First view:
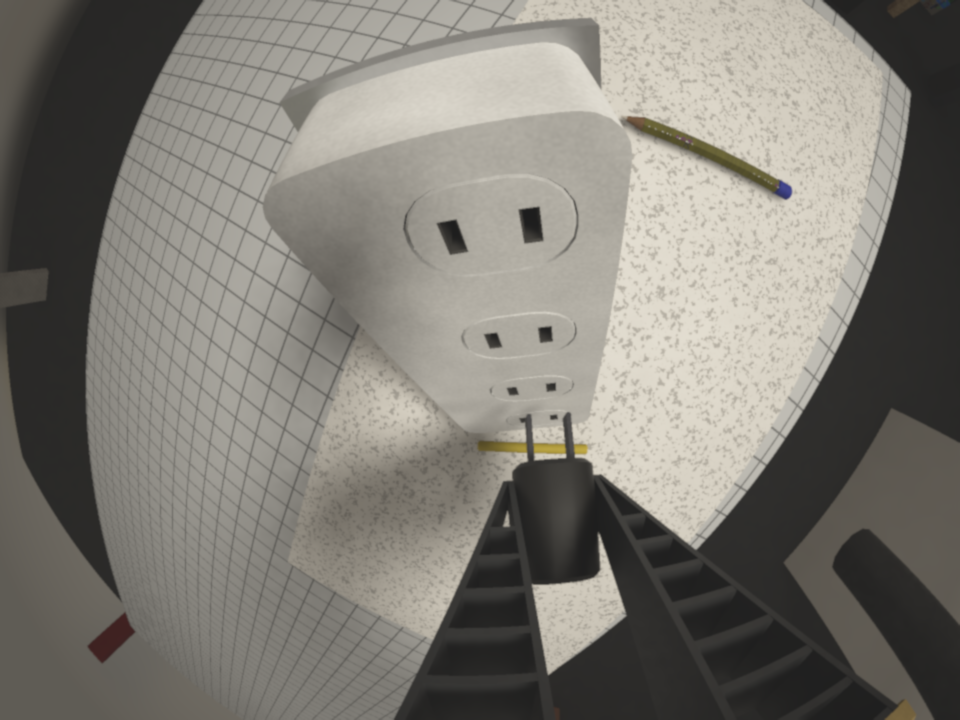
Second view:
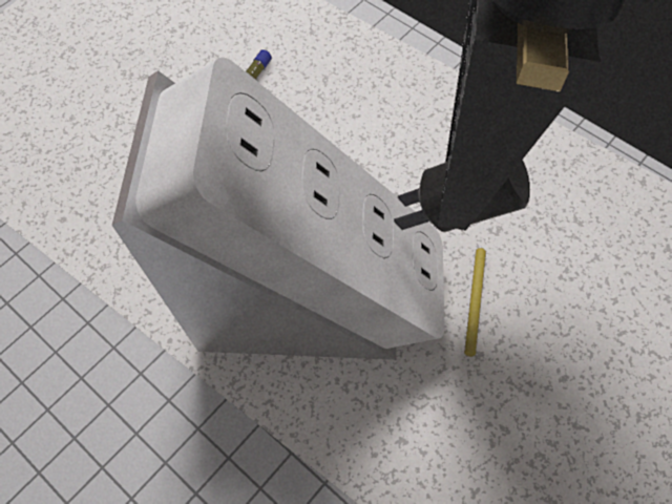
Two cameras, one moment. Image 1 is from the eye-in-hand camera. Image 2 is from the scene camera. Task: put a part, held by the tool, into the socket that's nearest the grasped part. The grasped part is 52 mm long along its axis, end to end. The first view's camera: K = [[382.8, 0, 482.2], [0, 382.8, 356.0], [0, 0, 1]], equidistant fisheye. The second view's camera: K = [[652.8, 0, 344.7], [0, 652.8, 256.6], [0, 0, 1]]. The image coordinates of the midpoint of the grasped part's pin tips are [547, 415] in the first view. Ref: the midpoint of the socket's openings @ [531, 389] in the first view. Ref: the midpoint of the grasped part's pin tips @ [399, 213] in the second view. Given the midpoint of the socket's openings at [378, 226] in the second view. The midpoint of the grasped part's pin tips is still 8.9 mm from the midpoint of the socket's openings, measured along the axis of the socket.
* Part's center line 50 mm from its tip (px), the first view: [557, 571]
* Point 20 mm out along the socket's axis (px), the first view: [536, 449]
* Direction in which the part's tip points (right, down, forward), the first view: [-0.03, -0.90, 0.42]
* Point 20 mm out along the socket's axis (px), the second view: [420, 212]
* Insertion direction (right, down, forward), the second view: [-0.79, 0.24, 0.56]
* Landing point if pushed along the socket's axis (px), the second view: [381, 218]
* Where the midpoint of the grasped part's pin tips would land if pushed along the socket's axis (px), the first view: [544, 389]

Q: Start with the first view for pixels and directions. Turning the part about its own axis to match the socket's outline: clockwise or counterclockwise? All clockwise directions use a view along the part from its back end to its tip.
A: Counterclockwise

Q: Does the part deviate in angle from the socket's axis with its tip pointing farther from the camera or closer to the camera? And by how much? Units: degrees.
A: 0°

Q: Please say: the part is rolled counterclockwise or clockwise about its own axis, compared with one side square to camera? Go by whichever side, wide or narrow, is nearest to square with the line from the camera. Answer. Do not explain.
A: Clockwise

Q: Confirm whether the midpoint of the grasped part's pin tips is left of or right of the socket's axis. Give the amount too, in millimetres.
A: Right, 4 mm

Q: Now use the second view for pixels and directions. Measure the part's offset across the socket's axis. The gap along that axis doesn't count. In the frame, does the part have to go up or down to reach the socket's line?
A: It has to go down in the frame.

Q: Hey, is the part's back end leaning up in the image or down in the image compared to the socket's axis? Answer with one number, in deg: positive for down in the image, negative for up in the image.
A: 0
